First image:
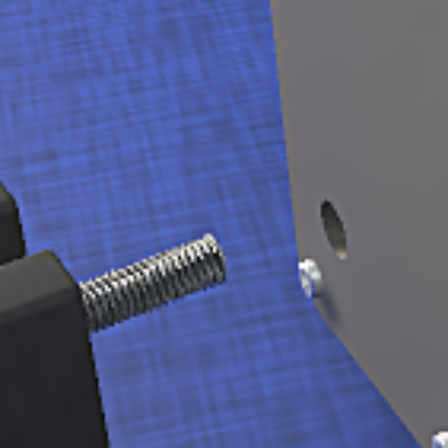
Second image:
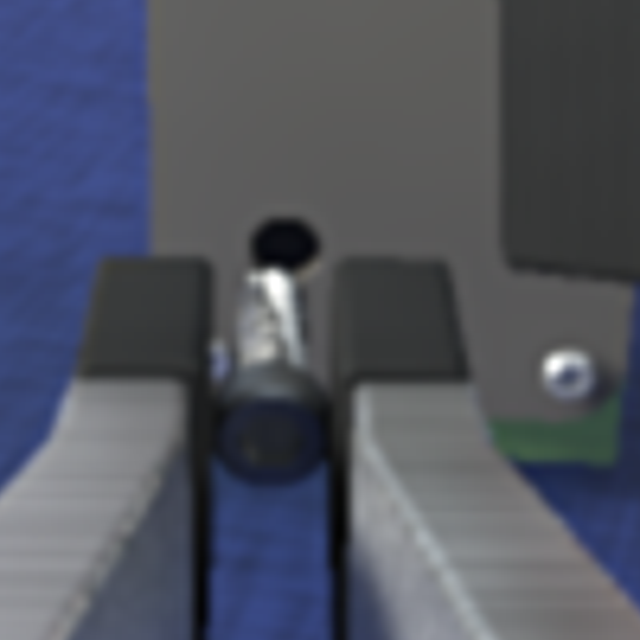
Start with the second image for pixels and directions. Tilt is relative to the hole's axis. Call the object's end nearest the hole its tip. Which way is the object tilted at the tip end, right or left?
Left
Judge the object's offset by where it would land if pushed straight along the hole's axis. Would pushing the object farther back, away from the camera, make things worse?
No
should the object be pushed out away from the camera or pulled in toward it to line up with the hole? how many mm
pushed out away from the camera, 1 mm
